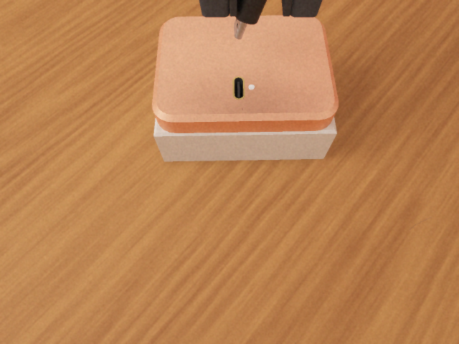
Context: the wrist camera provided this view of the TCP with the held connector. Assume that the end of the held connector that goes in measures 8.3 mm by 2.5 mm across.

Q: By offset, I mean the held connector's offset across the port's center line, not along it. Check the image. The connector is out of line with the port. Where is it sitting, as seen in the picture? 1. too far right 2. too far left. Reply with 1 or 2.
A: 2
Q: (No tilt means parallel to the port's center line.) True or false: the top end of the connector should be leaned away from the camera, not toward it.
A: False
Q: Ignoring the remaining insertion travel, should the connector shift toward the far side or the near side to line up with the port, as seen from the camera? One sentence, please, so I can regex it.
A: It should shift toward the near side.
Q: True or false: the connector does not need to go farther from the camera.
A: True
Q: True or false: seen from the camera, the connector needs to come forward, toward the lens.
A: True
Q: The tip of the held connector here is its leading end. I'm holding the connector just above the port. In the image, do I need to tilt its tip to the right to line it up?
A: Yes
